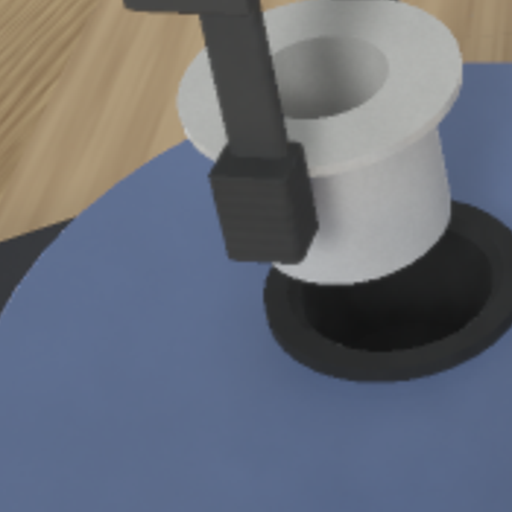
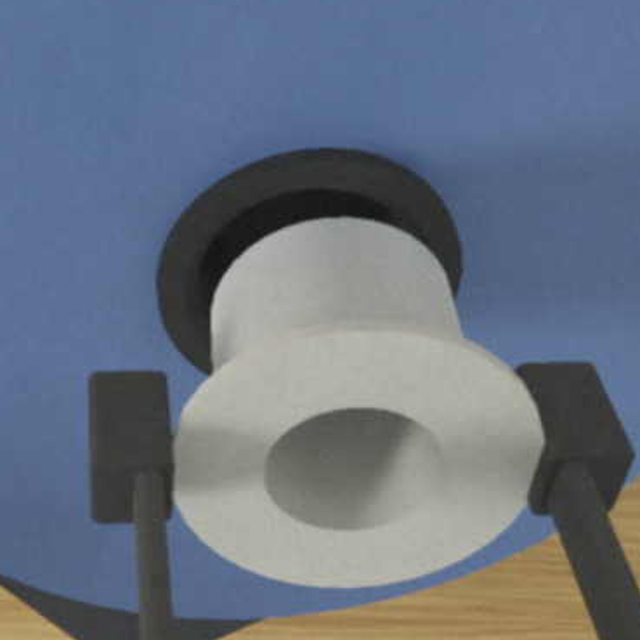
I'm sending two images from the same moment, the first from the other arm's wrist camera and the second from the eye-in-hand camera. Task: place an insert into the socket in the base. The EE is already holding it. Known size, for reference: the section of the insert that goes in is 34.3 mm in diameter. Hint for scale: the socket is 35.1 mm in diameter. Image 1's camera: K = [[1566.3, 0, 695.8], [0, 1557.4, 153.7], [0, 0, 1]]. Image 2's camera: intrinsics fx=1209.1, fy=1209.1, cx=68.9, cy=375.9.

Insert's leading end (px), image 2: [329, 315]
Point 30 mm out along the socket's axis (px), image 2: [339, 423]
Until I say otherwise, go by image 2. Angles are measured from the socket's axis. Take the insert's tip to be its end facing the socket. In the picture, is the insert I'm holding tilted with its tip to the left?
No
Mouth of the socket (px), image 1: [396, 277]
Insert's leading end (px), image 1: [354, 215]
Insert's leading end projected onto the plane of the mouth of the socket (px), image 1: [364, 273]
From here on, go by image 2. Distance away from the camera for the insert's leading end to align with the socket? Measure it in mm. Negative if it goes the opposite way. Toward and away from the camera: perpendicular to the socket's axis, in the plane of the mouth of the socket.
6
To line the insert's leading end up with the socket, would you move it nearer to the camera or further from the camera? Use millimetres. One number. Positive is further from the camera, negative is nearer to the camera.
6
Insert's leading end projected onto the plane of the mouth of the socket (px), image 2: [315, 258]
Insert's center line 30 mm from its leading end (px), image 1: [322, 83]
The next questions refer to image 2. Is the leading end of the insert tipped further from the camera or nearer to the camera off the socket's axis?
Further
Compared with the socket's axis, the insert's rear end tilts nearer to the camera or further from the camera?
Nearer
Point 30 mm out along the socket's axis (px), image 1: [375, 146]
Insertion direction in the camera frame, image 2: [0.00, -0.68, 0.73]
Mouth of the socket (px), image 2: [308, 288]
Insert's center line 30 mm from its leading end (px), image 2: [351, 462]
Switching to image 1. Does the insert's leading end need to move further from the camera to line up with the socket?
No
